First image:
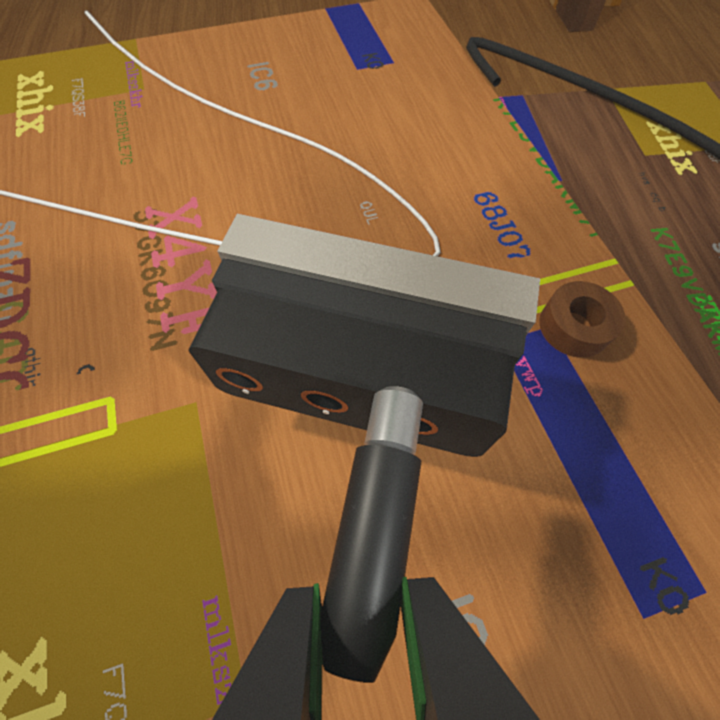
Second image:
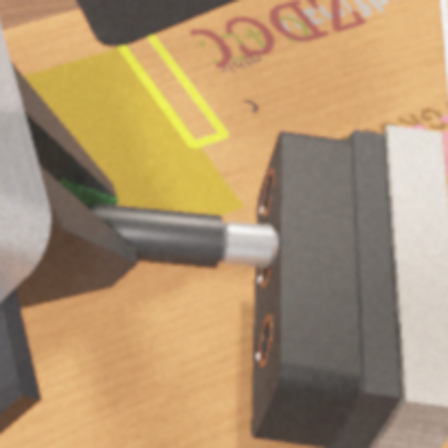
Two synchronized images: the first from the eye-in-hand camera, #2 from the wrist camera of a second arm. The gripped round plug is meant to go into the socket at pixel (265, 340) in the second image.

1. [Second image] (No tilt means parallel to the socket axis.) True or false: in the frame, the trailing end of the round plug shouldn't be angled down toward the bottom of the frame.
True

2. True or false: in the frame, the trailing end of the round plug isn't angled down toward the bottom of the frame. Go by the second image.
False

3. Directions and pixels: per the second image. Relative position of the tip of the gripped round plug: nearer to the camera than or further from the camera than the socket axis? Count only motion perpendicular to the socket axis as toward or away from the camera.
nearer

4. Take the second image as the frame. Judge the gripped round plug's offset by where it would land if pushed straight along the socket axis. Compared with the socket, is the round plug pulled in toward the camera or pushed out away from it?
Pulled in

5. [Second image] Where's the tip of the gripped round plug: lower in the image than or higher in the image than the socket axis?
higher

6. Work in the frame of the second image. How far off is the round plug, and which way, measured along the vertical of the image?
24.2 mm toward the top

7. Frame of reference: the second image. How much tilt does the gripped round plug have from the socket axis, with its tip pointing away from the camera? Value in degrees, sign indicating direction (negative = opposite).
2
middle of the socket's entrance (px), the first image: [412, 424]
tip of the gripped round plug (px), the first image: [399, 393]
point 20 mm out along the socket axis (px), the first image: [397, 493]
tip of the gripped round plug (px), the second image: [274, 247]
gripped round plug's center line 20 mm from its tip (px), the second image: [194, 239]
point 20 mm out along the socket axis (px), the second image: [191, 330]
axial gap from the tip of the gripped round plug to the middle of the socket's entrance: 5.3 mm
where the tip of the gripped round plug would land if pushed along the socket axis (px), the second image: [295, 250]
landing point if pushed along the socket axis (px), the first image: [404, 372]

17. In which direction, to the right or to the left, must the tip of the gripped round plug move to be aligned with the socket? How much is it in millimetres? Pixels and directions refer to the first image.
right, 4.9 mm

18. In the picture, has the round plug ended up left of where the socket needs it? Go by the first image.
Yes

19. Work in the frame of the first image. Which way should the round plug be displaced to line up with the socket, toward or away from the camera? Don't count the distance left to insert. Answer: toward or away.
away

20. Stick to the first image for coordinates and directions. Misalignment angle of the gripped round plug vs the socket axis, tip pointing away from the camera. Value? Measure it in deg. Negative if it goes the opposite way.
0
